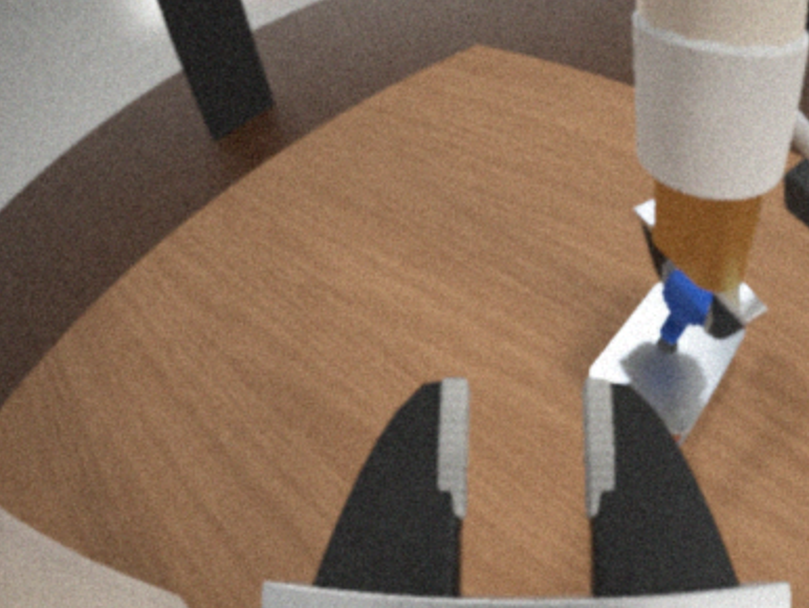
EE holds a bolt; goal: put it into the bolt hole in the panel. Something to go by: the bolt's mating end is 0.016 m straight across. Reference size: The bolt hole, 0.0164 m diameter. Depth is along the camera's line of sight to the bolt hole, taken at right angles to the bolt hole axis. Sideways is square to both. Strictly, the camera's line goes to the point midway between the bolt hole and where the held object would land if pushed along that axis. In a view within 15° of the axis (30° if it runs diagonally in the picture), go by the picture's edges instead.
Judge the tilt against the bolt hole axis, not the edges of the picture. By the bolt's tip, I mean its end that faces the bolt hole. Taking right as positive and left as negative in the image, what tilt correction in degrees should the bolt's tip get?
10.5°

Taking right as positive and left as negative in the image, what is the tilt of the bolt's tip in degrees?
-10.5°

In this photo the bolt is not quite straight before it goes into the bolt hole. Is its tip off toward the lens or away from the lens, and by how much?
Toward the lens, 7.7°
